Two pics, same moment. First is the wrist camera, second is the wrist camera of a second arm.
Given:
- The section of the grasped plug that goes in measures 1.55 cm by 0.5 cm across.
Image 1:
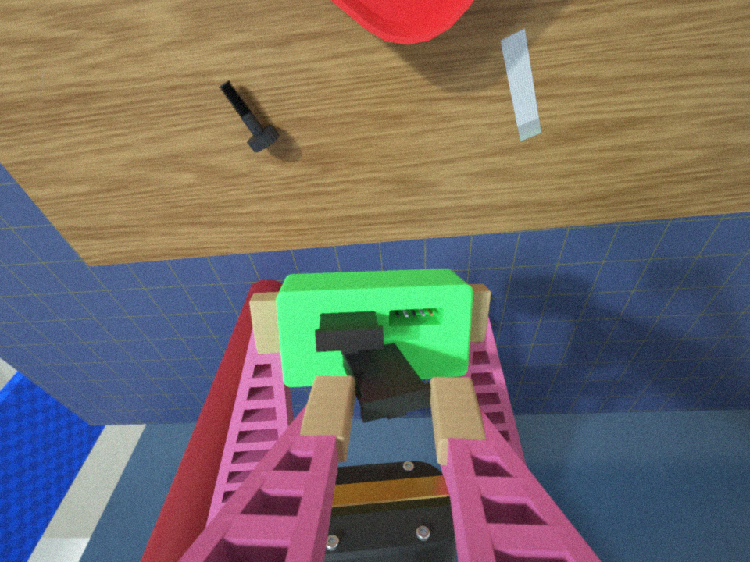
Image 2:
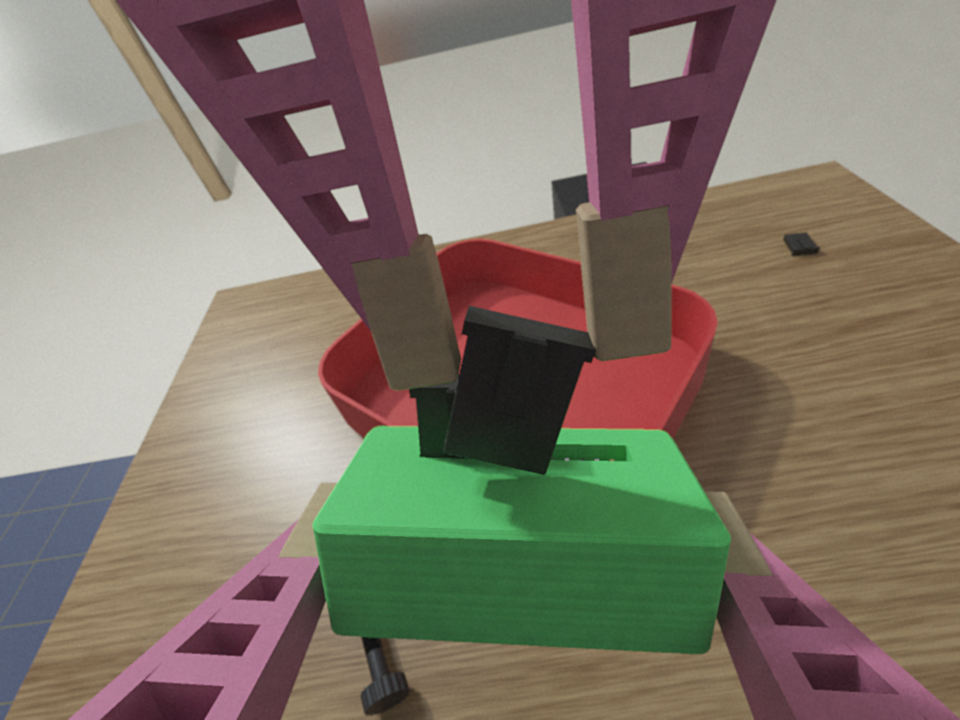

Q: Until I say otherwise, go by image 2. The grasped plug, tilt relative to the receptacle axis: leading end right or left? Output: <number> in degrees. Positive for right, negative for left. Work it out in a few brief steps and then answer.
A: Leading end at (495, 454)
20 mm back along its center line: (527, 336)
If it were straight, that would be at (492, 327)
The difference has a component of 35.8 px right
At about 7.45 px/mm, that's 35.8 / 7.45 = 4.8 mm
Its tail end leans asin(4.8 / 20) = 14° that way, so its leading end points left
=> -14
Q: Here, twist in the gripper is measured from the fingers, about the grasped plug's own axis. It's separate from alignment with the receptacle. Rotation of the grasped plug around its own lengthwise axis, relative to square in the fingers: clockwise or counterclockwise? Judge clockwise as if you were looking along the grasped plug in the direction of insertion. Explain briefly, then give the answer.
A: Across its leading end, its midline runs from (445, 443) to (545, 465)
Square in the fingers, that would run from (444, 444) to (545, 464)
So it's rolled about 2° clockwise
=> clockwise
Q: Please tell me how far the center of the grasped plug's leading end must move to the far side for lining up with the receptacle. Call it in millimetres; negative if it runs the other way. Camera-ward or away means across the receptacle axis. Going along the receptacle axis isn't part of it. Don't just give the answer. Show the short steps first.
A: Image 2: leading end at (495, 454), receptacle at (582, 452)
Image 1: leading end at (369, 354), receptacle at (416, 317)
Let g be the gap along the axis, d the offset away from image 2's camera, and s the offset to the right in image 2
s ≈ -13.8 mm
In image 2 it looks -1.6 mm out along the axis: 0.86 g + 0.51 d + 0.05 s = -1.6
In image 1 it looks 2.8 mm out along the axis: 0.42 g - 0.78 d + 0.46 s = 2.8
Solving: g = 4.5 mm, d = -9.3 mm
=> 9.3
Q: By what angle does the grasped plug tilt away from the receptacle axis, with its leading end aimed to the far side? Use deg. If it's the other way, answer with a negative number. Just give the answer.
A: 6
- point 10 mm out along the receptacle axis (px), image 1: (424, 331)
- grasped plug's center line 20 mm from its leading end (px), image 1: (396, 400)
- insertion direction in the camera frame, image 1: [-0.10, -0.28, 0.95]
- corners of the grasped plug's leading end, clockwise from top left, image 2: (447, 434), (544, 455), (545, 476), (442, 454)
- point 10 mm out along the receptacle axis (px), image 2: (585, 398)
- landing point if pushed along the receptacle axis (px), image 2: (495, 479)
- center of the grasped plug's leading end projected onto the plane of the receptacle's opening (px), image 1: (367, 347)
